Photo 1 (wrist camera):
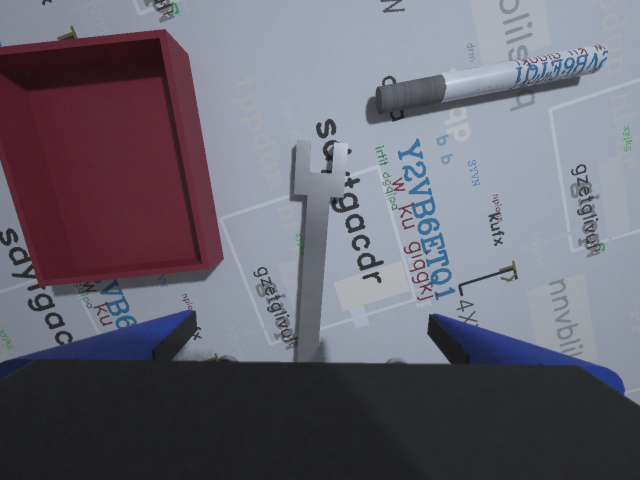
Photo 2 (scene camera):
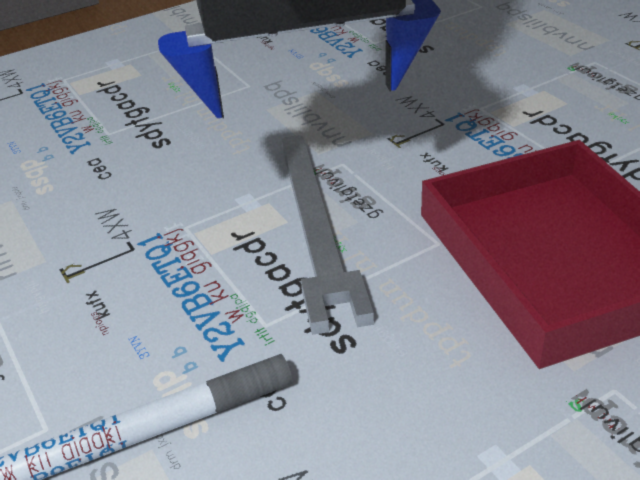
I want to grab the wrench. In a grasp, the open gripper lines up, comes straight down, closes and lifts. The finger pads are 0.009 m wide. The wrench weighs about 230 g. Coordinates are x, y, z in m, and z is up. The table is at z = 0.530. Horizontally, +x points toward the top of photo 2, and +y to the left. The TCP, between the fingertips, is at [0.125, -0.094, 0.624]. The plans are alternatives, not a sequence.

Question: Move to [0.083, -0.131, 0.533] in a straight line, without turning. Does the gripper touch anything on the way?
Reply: Yes

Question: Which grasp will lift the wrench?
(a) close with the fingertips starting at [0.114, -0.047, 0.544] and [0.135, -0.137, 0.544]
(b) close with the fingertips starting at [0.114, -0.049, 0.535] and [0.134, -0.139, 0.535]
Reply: (b)

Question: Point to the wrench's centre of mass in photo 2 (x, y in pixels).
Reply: [316, 228]

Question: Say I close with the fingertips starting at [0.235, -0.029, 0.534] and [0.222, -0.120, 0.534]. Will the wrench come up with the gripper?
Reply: No
